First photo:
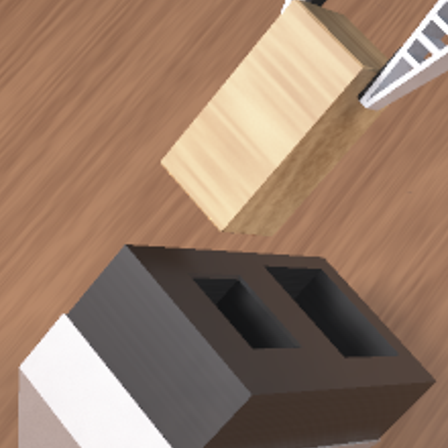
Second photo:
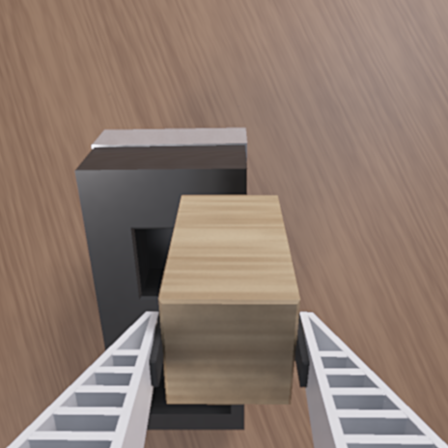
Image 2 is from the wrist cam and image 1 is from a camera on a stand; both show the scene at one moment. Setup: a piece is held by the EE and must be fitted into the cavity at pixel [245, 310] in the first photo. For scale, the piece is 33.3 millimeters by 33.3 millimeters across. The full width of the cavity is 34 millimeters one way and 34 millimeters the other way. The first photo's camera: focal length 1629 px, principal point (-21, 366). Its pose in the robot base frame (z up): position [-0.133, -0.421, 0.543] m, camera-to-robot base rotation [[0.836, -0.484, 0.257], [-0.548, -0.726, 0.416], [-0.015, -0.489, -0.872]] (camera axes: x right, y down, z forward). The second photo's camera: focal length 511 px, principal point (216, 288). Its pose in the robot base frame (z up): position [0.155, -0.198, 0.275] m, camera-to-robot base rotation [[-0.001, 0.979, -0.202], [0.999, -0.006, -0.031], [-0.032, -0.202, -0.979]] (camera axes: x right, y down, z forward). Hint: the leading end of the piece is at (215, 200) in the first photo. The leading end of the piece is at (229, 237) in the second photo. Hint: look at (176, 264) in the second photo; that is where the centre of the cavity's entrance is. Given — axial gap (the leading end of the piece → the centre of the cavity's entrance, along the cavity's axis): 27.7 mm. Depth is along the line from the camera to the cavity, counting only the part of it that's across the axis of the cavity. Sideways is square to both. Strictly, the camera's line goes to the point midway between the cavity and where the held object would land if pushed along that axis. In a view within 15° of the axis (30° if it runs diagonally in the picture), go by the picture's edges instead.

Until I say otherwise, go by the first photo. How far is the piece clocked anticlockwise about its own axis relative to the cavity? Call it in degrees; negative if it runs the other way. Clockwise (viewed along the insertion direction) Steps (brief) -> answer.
Across its tip, its midline runs from (187, 168) to (244, 234)
Matched to the cavity, that would run from (187, 168) to (245, 234)
So it's rolled about 1° clockwise
So: -1
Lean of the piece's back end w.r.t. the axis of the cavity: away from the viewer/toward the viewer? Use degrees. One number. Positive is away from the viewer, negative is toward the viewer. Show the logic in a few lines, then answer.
If it were straight, the piece would be seen about 72° from end-on
It's seen about 72° from end-on
Its back end leans 72 - 72 = 0°
So: 0
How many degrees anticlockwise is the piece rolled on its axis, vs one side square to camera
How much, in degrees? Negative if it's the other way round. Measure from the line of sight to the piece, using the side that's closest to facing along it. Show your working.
Across its tip, its midline runs from (187, 168) to (244, 234)
Square to the camera, that would run from (179, 170) to (252, 231)
So it's rolled about 26° clockwise
So: -26
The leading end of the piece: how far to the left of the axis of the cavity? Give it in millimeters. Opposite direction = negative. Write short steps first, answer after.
Tip at (215, 200), cavity at (245, 310)
Gap along the axis ≈ 27.7 mm
Pushed straight in, it lands at (164, 260)
Its miss has a component of 93.8 px to the left
Scale that way ≈ 2.91 px/mm
Offset = 93.8 / 2.91 = 32.2 mm
So: 32.2
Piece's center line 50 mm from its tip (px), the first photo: (313, 85)
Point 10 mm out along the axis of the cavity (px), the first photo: (264, 290)
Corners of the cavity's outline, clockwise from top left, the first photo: (190, 275), (240, 277), (299, 345), (252, 346)
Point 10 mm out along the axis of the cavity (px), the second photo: (173, 276)
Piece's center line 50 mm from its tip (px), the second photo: (229, 314)
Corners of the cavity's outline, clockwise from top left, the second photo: (133, 229), (213, 229), (215, 297), (141, 297)
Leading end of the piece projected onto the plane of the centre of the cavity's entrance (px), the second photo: (229, 208)
